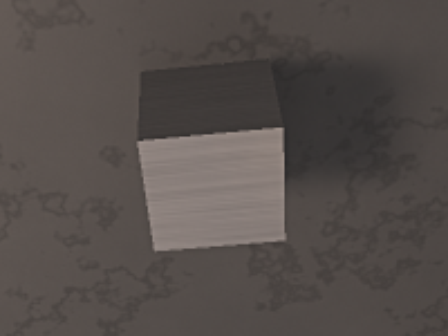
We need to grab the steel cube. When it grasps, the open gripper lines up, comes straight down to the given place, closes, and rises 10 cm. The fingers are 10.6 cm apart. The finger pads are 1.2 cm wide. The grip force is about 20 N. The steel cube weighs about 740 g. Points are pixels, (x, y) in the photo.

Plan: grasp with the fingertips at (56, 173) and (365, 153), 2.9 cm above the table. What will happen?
It's held firmly, and lifts cleanly.
